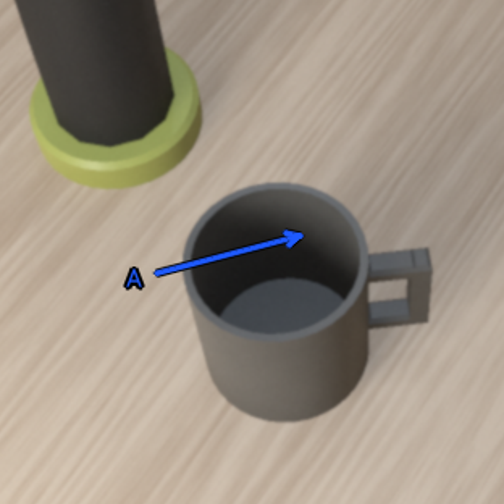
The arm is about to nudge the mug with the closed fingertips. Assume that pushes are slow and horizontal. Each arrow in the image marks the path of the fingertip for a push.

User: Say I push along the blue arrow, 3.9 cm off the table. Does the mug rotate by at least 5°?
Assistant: Yes.
